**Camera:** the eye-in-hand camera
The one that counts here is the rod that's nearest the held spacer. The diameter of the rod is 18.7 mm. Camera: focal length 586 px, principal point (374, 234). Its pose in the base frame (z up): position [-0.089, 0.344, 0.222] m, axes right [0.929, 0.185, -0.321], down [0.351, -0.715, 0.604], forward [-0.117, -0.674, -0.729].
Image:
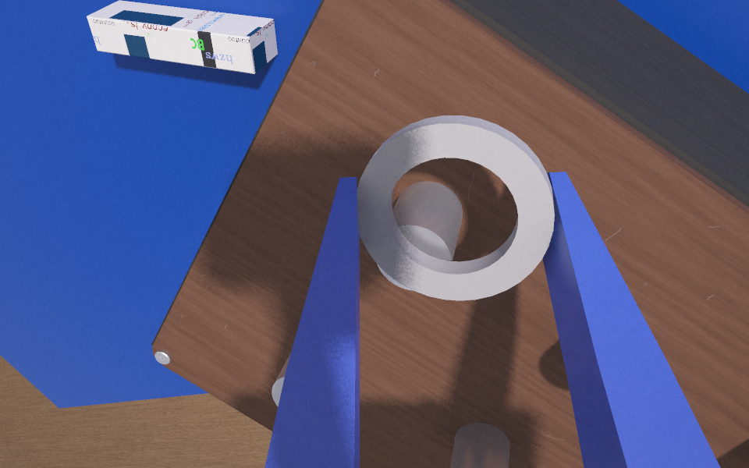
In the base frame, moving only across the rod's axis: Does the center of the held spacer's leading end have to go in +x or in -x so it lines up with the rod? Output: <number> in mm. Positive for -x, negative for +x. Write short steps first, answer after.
Move right ≈ -5.5 mm, along [1.00, 0.03, -0.06]
Move away from the camera ≈ 18.0 mm, along [0.04, -0.98, 0.17]
x: -5.5 × 1.0 + 18.0 × 0.04 = -4.8 mm
=> 4.8
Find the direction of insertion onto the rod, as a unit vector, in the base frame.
[-0.05, -0.17, -0.98]
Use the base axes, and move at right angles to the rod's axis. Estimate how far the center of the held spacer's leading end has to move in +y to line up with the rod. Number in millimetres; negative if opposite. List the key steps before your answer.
Move right ≈ -5.5 mm, along [1.00, 0.03, -0.06]
Move away from the camera ≈ 18.0 mm, along [0.04, -0.98, 0.17]
y: -5.5 × 0.03 + 18.0 × -0.98 = -17.8 mm
=> -17.8
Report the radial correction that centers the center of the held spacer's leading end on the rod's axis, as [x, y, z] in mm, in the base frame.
[-4.8, -17.8, 3.4]
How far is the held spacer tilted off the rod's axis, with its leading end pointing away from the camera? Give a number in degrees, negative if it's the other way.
1
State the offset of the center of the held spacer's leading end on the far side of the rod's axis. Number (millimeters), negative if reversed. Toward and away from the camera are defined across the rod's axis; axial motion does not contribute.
-18.0
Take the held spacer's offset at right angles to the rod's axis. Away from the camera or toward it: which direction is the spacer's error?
Toward the camera.
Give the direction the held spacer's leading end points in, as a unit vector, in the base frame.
[-0.06, -0.18, -0.98]
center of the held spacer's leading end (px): (453, 207)
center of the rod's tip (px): (412, 259)
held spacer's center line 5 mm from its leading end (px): (451, 218)
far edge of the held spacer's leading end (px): (429, 282)
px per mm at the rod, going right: 4.1
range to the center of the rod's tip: 14.2 cm
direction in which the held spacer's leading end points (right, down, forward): [0.23, -0.48, 0.85]
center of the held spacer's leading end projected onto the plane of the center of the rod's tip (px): (455, 202)
